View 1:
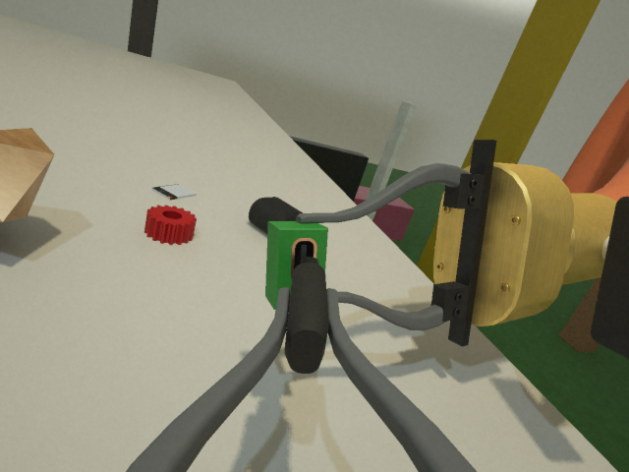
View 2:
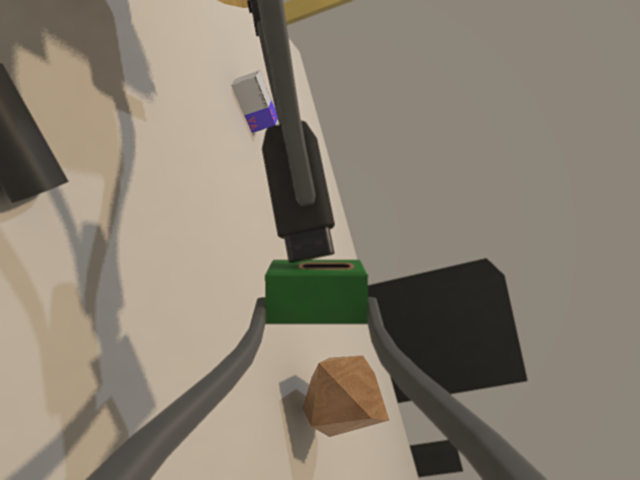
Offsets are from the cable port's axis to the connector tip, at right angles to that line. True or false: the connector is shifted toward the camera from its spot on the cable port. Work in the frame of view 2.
True

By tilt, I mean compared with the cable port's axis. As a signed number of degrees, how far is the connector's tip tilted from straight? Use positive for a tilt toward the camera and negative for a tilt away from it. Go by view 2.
+18°

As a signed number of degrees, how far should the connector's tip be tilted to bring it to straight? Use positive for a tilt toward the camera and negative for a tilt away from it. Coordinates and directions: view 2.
-18°

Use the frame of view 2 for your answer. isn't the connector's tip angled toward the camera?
yes

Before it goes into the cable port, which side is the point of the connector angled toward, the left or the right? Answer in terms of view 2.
It's angled toward the right.

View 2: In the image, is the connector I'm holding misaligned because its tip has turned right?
Yes

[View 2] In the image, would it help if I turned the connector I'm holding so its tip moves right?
No

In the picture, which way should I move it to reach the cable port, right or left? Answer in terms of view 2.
right

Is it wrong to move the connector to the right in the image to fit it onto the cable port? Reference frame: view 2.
No

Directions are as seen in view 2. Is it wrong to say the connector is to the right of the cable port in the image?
Yes
